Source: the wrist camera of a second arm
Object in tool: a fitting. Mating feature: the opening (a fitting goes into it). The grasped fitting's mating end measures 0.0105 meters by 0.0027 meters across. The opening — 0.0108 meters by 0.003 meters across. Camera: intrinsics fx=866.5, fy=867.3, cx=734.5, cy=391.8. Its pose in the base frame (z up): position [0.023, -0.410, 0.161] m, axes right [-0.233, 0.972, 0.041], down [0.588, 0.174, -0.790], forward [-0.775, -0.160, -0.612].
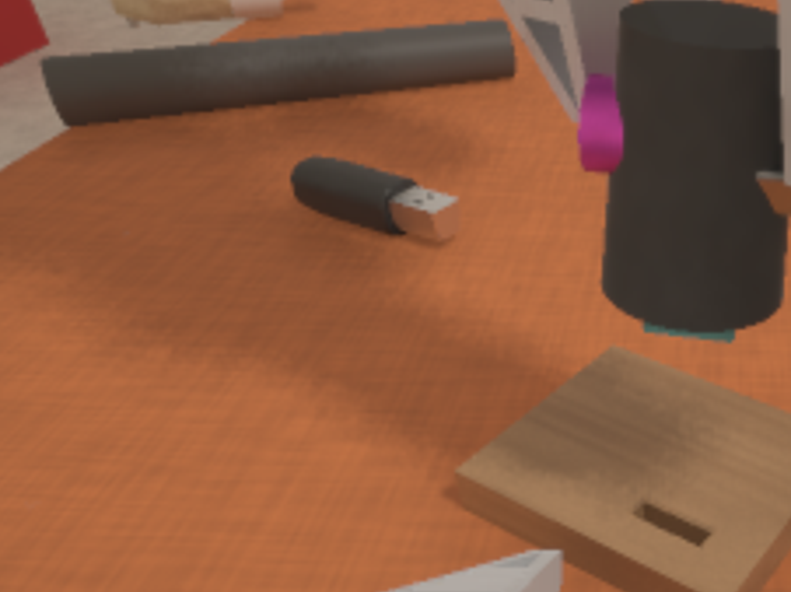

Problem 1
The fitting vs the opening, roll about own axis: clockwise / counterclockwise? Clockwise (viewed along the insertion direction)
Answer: counterclockwise

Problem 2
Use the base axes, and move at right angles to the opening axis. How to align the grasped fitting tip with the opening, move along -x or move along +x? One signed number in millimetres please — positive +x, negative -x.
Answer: +3.1

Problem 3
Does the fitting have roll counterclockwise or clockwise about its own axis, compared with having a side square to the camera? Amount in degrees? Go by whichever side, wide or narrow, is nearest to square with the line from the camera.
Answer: 4° clockwise

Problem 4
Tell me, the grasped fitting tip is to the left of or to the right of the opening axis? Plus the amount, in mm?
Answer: 2.2 mm right

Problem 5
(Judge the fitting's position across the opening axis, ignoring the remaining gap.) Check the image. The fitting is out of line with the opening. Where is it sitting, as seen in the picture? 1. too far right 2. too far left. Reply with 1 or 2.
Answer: 1

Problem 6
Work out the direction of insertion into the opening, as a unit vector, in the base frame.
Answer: [0.00, 0.00, -1.00]

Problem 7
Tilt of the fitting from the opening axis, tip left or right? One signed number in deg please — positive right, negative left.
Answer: -3

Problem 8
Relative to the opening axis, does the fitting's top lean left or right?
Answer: right

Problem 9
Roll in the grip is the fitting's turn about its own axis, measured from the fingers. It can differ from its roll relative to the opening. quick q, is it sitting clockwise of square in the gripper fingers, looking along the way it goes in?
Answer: no

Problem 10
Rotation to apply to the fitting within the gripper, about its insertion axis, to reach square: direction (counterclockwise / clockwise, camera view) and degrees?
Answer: clockwise, 27°

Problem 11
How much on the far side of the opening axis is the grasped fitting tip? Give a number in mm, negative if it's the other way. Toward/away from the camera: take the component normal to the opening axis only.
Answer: +2.6

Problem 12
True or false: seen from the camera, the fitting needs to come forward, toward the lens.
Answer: True

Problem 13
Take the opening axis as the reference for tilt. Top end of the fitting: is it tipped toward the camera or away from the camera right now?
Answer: toward

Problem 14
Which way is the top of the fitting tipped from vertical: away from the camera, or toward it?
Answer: toward

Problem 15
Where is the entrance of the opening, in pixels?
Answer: (671, 520)

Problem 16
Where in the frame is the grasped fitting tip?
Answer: (689, 331)

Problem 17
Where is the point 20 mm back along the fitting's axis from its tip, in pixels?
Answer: (701, 170)

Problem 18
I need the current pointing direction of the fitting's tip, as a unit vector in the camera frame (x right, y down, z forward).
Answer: [-0.09, 0.77, 0.63]

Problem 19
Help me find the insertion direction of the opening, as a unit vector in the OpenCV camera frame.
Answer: [-0.04, 0.79, 0.61]

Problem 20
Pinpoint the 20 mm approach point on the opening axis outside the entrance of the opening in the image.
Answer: (670, 403)

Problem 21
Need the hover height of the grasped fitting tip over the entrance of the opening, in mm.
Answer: 28.5

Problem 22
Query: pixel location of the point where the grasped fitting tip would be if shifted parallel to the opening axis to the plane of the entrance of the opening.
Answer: (687, 506)
